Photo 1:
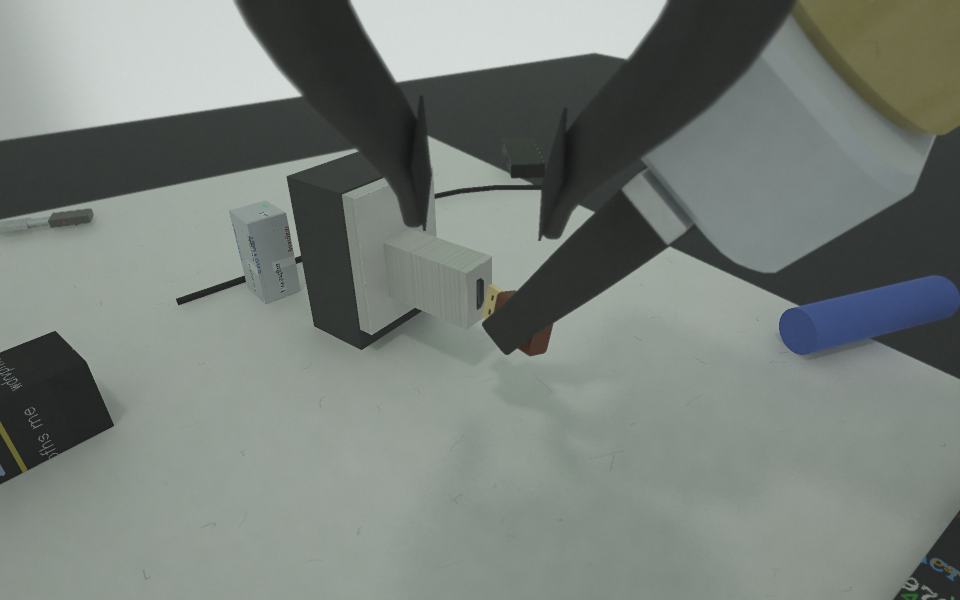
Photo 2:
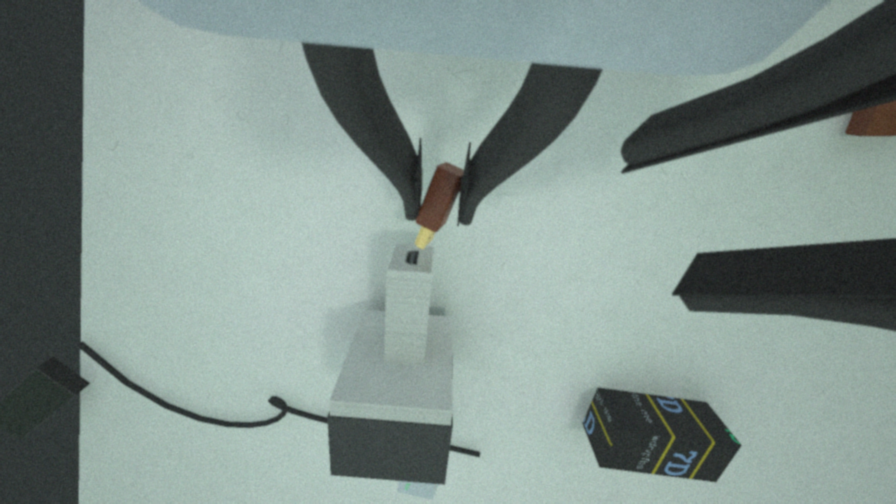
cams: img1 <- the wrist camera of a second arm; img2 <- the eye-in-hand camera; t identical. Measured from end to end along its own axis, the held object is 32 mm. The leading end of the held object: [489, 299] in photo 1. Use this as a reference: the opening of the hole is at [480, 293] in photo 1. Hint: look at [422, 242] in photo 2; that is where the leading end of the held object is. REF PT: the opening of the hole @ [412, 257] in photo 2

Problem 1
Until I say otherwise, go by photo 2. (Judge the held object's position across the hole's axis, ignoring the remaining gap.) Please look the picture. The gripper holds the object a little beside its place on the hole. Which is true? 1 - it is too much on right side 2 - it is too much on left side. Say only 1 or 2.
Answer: 1
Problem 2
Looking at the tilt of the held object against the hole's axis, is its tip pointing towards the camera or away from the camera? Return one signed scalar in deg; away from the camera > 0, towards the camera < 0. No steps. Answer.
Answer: 1
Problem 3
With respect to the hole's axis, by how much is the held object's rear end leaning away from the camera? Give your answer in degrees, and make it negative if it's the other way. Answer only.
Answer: -1
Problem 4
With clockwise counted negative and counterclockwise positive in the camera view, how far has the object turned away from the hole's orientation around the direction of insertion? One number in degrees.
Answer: -14°
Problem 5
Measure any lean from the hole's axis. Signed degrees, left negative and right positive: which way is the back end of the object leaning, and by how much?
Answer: +17°
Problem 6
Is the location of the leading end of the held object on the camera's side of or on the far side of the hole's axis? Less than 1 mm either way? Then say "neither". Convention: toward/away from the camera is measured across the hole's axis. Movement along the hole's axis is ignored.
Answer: camera's side
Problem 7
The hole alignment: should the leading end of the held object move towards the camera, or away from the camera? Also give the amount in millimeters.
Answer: 2 mm away
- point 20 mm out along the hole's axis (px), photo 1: [520, 308]
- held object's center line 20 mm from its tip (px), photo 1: [520, 321]
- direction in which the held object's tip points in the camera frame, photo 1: [-0.59, -0.41, 0.70]
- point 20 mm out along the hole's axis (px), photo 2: [414, 211]
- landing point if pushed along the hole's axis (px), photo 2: [421, 259]
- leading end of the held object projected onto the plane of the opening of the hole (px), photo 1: [474, 294]
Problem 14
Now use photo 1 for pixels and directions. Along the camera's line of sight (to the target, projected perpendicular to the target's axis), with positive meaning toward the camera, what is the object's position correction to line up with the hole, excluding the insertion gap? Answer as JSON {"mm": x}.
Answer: {"mm": -4}
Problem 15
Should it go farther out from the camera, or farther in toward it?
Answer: Farther out from the camera, 4 mm.
